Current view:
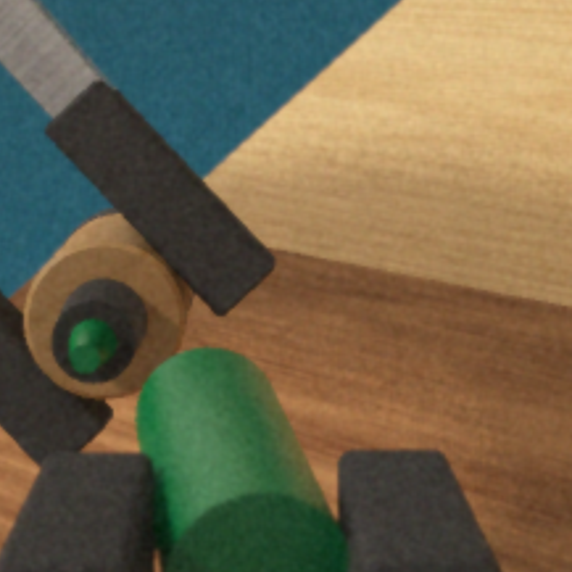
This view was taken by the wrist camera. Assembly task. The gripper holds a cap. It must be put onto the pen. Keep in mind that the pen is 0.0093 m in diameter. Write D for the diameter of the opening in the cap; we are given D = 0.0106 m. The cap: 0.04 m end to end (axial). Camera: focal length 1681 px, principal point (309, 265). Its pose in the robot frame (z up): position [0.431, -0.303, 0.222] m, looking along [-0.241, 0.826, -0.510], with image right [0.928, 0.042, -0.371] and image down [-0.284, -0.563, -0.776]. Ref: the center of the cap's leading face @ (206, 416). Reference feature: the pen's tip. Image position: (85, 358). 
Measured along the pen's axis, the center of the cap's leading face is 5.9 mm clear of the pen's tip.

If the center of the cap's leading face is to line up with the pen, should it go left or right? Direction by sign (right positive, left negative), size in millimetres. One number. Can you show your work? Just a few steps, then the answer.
Leading end at (206, 416), pen at (85, 358)
Gap along the axis ≈ 5.9 mm
Pushed straight on, it lands at (208, 402)
Its miss has a component of 122.6 px right
Scale that way ≈ 10.61 px/mm
Offset = 122.6 / 10.61 = 11.6 mm
Answer: -11.6
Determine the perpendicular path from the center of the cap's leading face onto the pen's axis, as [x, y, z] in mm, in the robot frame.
[-9.3, 1.0, 8.0]
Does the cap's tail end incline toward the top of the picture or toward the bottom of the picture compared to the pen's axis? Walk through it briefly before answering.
Leading end at (206, 416)
30 mm back along its center line: (243, 530)
If it were straight, that would be at (198, 504)
The difference has a component of 27.8 px toward the bottom of the picture
At about 13.17 px/mm, that's 27.8 / 13.17 = 2.1 mm
Its tail end leans asin(2.1 / 30) = 4° that way, so its leading end points toward the top of the picture
Answer: down
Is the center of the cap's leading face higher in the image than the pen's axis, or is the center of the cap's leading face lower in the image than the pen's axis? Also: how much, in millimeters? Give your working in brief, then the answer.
Leading end at (206, 416), pen at (85, 358)
Gap along the axis ≈ 5.9 mm
Pushed straight on, it lands at (208, 402)
Its miss has a component of 44.5 px toward the bottom of the picture
Scale that way ≈ 10.4 px/mm
Offset = 44.5 / 10.4 = 4.3 mm
Answer: 4.3 mm lower
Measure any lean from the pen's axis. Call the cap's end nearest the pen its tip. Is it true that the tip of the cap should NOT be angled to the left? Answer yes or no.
yes
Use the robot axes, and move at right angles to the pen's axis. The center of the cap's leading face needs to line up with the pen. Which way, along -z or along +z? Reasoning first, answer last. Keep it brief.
Move right ≈ -11.6 mm, along [0.92, 0.08, -0.39]
Move toward the bottom of the picture ≈ -4.3 mm, along [-0.31, -0.45, -0.84]
z: -11.6 × -0.39 + -4.3 × -0.84 = 8.1 mm
Answer: +z
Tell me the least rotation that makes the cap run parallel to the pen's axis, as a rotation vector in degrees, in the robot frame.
[-6, -3, -4]
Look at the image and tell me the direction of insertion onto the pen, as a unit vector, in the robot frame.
[-0.24, 0.89, -0.39]
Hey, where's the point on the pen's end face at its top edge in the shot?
(84, 344)
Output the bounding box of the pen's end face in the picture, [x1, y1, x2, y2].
[70, 344, 99, 373]
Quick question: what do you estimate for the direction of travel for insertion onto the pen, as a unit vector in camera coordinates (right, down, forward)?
[-0.04, -0.13, 0.99]
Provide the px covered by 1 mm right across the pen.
10.7
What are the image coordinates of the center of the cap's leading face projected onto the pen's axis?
(79, 370)
